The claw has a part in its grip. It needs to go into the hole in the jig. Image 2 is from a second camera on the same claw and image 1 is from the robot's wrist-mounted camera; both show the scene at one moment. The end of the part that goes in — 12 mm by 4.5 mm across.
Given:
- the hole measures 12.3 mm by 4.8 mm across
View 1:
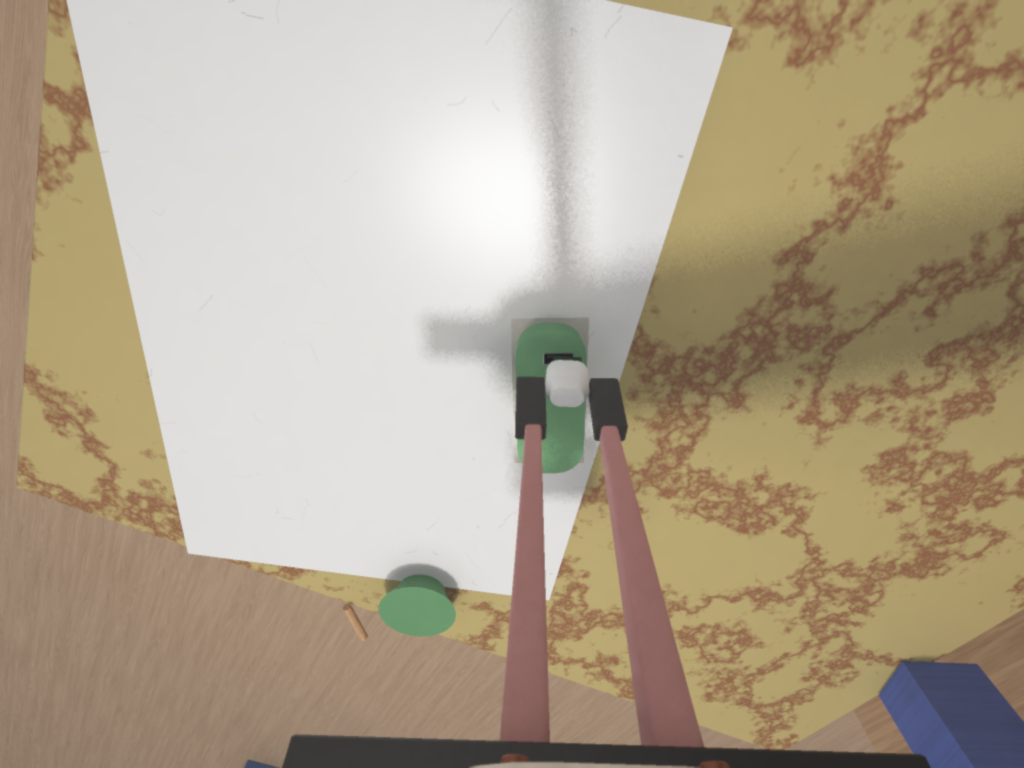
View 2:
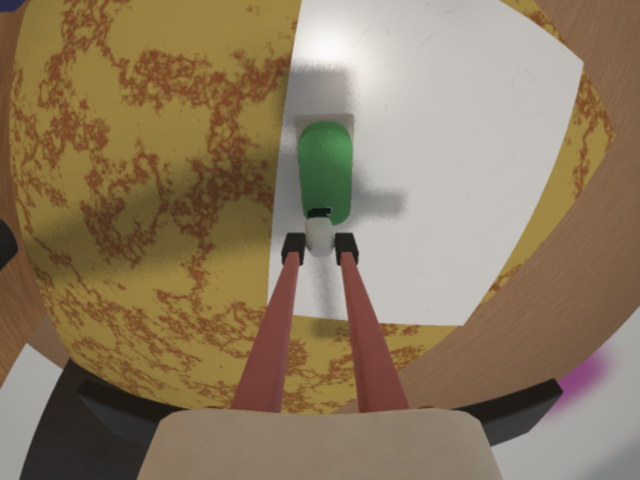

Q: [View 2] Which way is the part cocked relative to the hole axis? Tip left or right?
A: left
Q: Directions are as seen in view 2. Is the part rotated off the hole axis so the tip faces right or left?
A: left
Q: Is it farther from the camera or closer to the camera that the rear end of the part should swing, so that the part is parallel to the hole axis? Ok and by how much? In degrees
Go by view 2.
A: 3 degrees farther
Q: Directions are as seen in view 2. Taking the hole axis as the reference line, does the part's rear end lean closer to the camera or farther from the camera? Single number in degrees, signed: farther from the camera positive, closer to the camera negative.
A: -3
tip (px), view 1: [567, 361]
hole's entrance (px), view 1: [558, 358]
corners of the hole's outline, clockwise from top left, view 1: [544, 353], [572, 353], [572, 363], [544, 364]
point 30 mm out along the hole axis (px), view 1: [563, 383]
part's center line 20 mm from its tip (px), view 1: [567, 379]
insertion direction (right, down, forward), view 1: [0.02, -0.35, 0.94]
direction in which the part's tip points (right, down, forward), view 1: [0.11, -0.39, 0.92]
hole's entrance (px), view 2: [321, 211]
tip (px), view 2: [316, 212]
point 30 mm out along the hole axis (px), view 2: [322, 243]
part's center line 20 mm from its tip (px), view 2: [318, 232]
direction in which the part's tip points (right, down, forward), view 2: [-0.08, -0.65, 0.75]
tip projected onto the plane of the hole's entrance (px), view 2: [316, 210]
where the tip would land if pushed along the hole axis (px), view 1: [566, 359]
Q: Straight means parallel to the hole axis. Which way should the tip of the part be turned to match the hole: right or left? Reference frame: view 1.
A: Left
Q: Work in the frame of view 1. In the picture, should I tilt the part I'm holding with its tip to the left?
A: Yes
